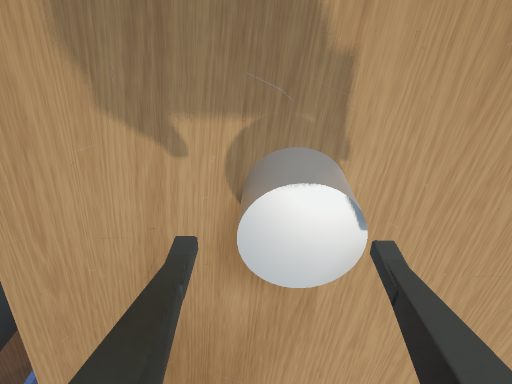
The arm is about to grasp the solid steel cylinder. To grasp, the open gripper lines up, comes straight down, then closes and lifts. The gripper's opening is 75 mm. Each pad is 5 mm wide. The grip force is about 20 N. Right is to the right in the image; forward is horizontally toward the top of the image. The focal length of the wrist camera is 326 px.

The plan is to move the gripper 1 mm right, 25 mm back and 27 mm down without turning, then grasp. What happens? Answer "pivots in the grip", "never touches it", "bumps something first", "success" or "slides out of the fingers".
slides out of the fingers

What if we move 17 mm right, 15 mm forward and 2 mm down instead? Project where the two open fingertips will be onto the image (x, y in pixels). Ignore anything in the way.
[235, 210] and [415, 214]
